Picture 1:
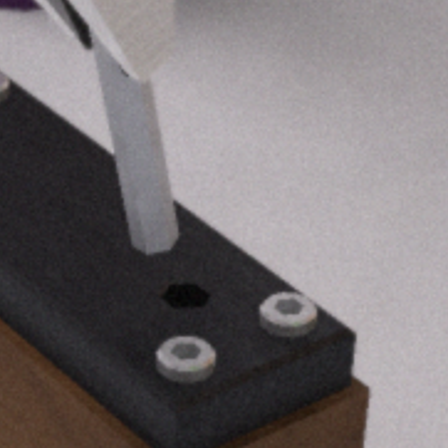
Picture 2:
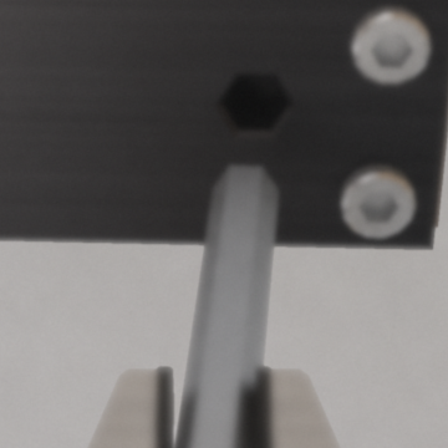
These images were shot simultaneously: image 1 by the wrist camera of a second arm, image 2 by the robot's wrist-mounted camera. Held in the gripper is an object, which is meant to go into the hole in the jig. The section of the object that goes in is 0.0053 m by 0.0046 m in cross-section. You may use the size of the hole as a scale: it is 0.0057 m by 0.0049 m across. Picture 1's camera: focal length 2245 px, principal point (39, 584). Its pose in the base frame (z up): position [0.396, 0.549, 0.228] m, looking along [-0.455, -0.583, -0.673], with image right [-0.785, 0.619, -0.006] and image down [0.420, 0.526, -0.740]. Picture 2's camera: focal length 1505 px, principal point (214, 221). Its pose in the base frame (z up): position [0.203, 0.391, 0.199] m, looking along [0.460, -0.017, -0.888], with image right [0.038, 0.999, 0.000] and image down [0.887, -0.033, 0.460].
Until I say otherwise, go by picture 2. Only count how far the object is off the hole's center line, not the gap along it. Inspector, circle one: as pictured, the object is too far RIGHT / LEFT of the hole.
Left
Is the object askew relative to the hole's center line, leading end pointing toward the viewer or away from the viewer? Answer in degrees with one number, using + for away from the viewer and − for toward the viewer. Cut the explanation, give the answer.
-9
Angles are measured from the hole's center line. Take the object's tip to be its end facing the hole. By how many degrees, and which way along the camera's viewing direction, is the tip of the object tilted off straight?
9° toward the camera
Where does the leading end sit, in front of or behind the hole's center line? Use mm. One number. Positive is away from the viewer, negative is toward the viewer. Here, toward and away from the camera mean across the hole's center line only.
+3.7
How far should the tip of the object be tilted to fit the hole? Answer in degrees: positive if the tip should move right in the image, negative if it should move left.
-5°
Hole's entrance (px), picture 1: (185, 292)
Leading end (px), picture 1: (156, 242)
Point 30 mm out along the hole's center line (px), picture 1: (196, 55)
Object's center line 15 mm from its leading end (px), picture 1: (134, 128)
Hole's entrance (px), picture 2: (255, 106)
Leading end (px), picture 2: (246, 187)
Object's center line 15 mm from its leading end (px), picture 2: (232, 305)
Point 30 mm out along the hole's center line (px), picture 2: (266, 281)
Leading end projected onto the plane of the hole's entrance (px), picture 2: (244, 147)
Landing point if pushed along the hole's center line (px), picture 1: (154, 300)
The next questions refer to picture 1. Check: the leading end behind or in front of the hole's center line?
In front
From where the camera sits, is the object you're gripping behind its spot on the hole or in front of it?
In front
